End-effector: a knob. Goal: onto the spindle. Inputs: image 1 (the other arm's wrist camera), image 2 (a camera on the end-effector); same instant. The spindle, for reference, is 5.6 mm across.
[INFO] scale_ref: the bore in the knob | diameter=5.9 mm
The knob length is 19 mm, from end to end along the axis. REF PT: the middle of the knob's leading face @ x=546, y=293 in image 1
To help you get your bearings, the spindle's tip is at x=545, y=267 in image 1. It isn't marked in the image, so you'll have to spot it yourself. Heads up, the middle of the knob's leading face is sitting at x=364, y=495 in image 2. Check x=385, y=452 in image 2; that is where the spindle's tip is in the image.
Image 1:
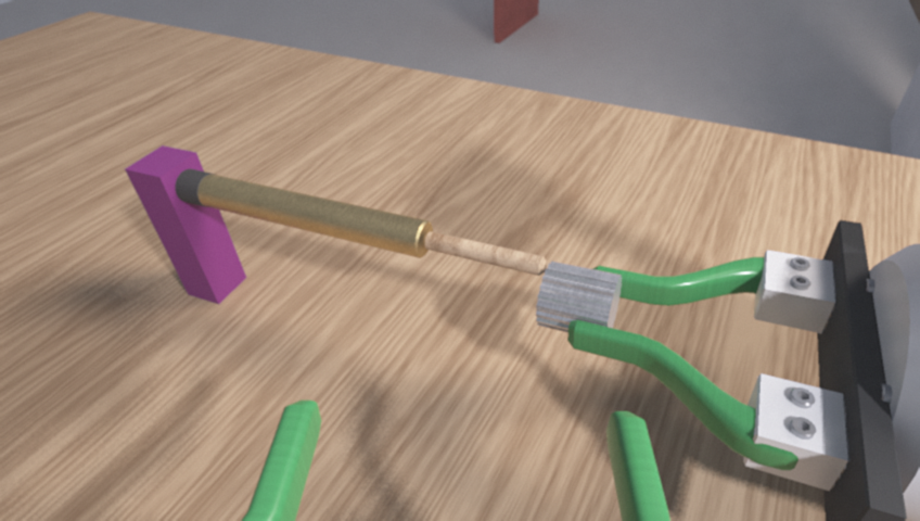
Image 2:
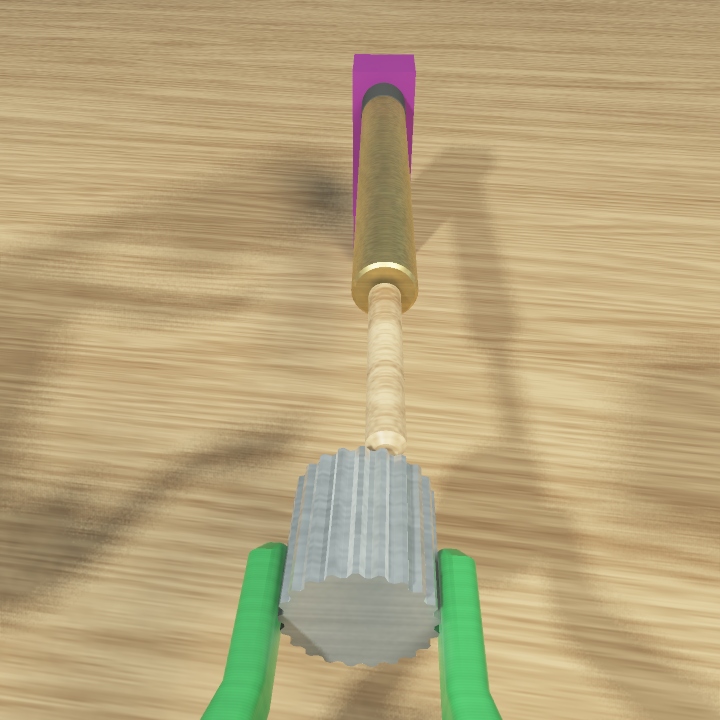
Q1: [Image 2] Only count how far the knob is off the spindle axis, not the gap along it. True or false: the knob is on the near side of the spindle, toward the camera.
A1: False
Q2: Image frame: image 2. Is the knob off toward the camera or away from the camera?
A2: away from the camera
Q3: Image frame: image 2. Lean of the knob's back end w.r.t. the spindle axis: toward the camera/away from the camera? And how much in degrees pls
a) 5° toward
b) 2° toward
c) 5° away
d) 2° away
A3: b
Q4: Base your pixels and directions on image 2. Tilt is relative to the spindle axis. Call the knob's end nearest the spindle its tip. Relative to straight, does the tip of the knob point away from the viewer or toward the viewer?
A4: away
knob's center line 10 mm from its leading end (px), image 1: x=580, y=301
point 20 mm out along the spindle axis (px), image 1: x=616, y=283
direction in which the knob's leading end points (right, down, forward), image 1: [-0.91, -0.19, 0.37]
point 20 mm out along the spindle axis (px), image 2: x=386, y=586
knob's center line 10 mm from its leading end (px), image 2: x=361, y=555
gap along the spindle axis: 1.3 mm
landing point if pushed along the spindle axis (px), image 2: x=364, y=488
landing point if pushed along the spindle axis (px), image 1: x=541, y=292
